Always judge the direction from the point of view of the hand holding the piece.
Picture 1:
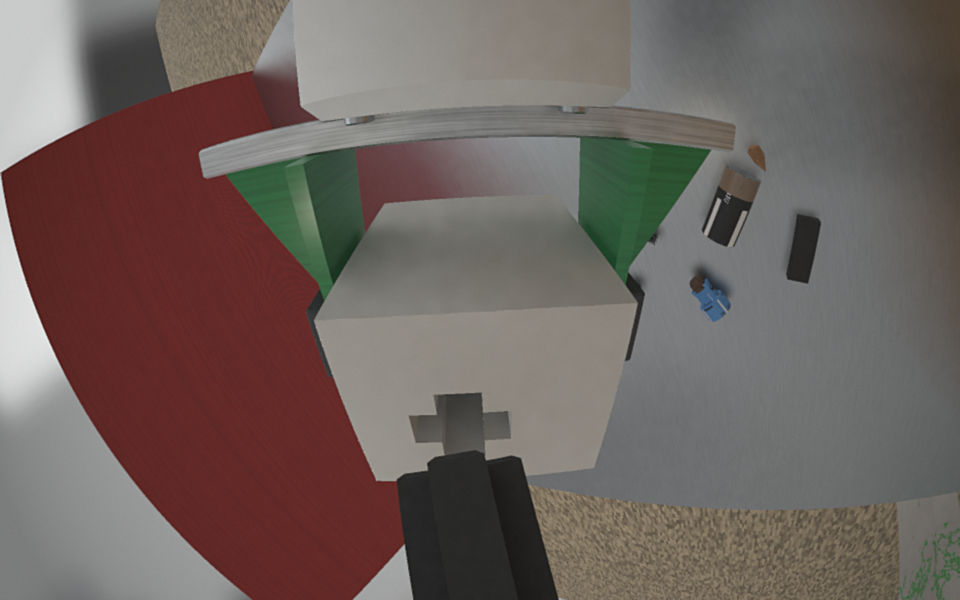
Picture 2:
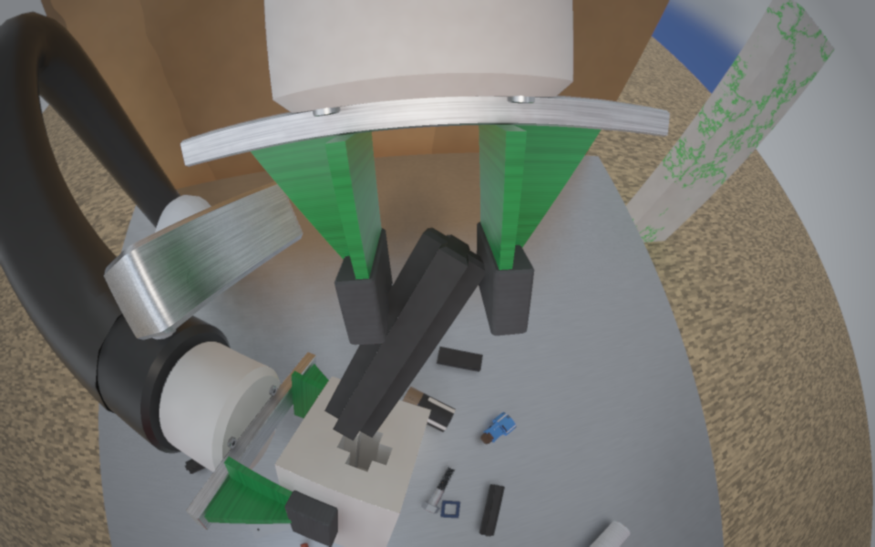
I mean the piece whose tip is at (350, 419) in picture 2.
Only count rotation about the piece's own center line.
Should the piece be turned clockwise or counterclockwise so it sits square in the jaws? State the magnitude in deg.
10° counterclockwise

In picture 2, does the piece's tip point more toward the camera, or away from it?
Away
